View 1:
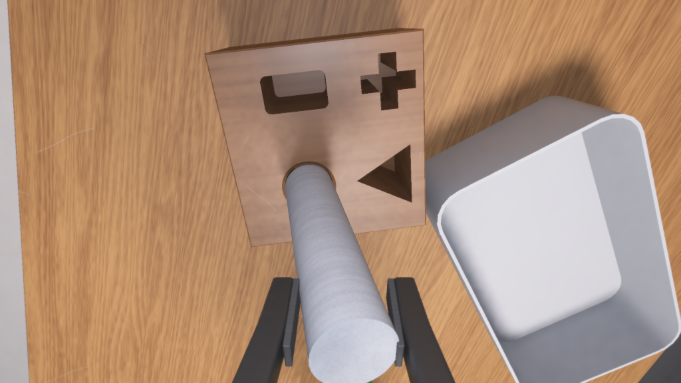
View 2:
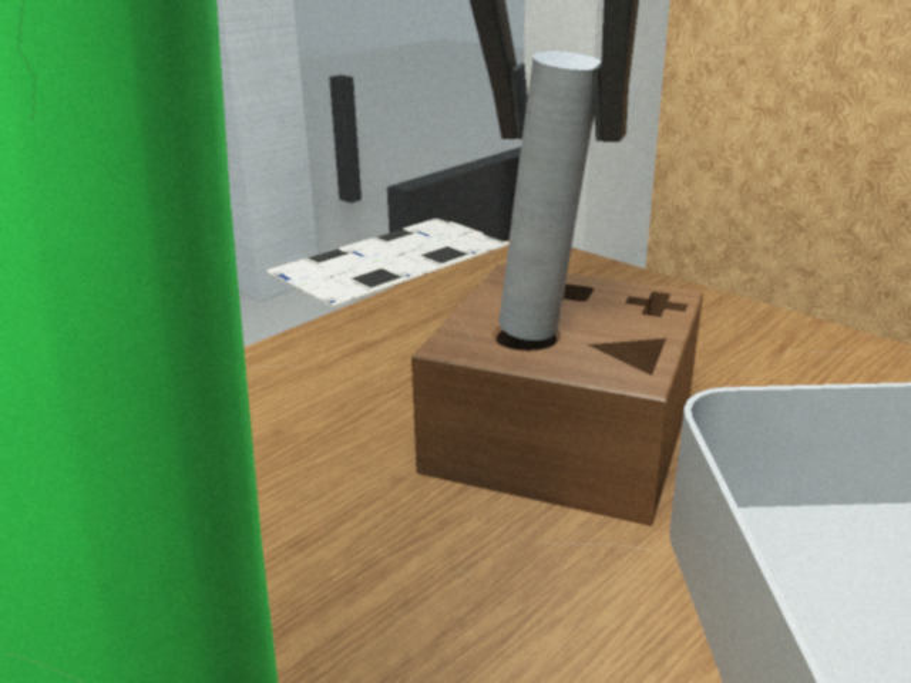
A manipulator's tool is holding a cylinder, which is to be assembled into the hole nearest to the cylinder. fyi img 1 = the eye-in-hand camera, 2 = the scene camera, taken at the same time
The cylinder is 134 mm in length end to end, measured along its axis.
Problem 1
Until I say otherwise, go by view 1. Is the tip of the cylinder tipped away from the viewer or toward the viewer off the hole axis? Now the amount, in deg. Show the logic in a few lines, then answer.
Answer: If it were straight, the cylinder would be seen about 23° from end-on
It's seen about 25° from end-on
Its tail end leans 25 - 23 = 2° away from the viewer, so its tip points toward the viewer
Answer: 2° toward
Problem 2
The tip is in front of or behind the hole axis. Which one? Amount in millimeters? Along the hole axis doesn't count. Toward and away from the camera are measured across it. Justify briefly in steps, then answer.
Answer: View 1: tip at (308, 186), hole at (309, 186)
View 2: tip at (528, 324), hole at (526, 335)
Let g be the gap along the axis, d the offset away from view 1's camera, and s the offset to the right in view 1
s ≈ -0.2 mm
In view 1 it looks 0.0 mm out along the axis: 0.4 g + 0.92 d = 0.0
In view 2 it looks 5.5 mm out along the axis: 0.89 g - 0.4 d - 0.2 s = 5.5
Solving: g = 5.1 mm, d = -2.2 mm
Answer: 2.2 mm in front
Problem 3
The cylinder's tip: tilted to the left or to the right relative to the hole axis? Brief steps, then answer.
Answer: Tip at (308, 186)
50 mm back along its center line: (319, 225)
If it were straight, that would be at (307, 224)
The difference has a component of 12.1 px to the right
At about 1.91 px/mm, that's 12.1 / 1.91 = 6.3 mm
Its tail end leans asin(6.3 / 50) = 7° that way, so its tip points to the left
Answer: Left
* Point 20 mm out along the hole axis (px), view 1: (308, 199)
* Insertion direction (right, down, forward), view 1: [-0.07, -0.41, 0.91]
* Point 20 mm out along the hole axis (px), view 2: (527, 299)
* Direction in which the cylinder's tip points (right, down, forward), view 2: [-0.08, 0.85, 0.52]
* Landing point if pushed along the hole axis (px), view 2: (528, 333)
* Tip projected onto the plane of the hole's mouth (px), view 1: (309, 183)
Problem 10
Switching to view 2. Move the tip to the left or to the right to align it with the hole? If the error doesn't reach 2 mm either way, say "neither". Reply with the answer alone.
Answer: neither
